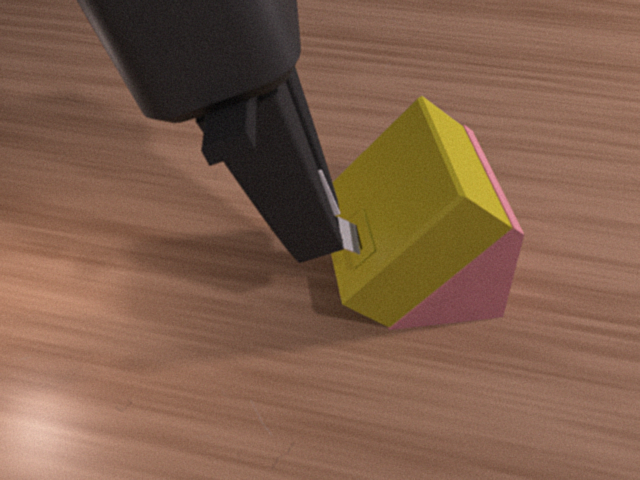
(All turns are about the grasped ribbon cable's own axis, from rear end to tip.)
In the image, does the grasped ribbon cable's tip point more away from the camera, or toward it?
Away
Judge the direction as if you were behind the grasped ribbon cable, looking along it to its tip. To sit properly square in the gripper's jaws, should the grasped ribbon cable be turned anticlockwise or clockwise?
Anticlockwise
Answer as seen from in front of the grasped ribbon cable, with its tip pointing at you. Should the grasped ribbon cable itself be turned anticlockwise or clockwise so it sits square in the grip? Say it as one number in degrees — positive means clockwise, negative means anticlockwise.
+11.7
